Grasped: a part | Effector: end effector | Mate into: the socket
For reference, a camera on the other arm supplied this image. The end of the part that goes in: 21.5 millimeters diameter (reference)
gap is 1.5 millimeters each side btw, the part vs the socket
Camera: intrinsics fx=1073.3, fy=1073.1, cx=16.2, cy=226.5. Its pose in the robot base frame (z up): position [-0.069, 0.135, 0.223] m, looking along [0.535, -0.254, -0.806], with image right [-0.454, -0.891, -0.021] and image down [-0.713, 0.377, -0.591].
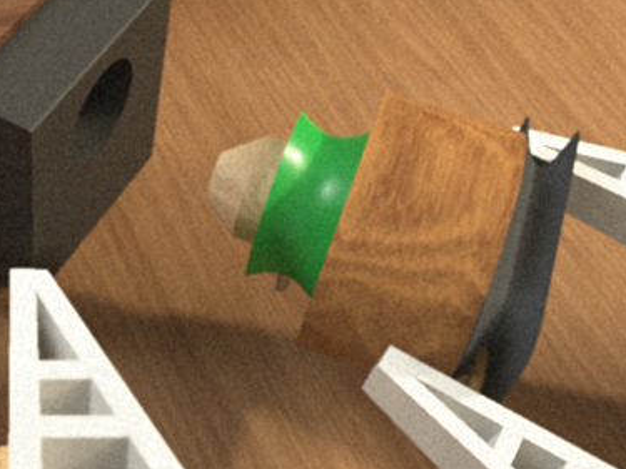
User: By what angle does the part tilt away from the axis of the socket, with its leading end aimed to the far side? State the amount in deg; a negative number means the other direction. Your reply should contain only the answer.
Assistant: -6.2
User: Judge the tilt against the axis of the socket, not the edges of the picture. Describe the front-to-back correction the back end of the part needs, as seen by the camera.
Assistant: Leaning toward the camera
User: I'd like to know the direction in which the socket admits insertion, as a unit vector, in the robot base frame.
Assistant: [0.88, 0.47, 0.00]
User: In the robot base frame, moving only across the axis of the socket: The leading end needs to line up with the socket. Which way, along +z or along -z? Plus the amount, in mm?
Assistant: +z, 2 mm
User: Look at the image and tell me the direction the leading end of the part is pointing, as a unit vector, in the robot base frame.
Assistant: [0.79, 0.62, 0.00]
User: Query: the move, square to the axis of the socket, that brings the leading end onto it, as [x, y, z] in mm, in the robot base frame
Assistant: [0.3, -0.5, 1.7]
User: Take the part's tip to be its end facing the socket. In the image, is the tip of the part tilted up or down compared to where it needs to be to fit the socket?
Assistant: down
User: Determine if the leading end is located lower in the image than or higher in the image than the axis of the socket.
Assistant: lower
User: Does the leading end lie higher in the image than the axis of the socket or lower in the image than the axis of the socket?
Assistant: lower
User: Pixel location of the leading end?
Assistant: (214, 175)
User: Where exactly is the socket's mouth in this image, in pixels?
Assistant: (102, 111)
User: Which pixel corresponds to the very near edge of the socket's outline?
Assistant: (83, 102)
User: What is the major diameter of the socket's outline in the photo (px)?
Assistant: 117 px
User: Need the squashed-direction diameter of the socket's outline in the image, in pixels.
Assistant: 39 px
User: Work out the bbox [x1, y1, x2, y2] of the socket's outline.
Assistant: [70, 57, 132, 163]
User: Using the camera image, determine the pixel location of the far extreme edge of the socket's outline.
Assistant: (118, 120)
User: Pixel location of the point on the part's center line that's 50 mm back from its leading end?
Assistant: (465, 256)
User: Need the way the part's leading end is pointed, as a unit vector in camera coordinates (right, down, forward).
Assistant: [-0.91, -0.32, 0.27]
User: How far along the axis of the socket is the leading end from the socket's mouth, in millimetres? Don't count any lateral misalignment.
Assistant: 28 mm
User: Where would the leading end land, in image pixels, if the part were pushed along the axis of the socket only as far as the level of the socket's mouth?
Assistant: (100, 118)
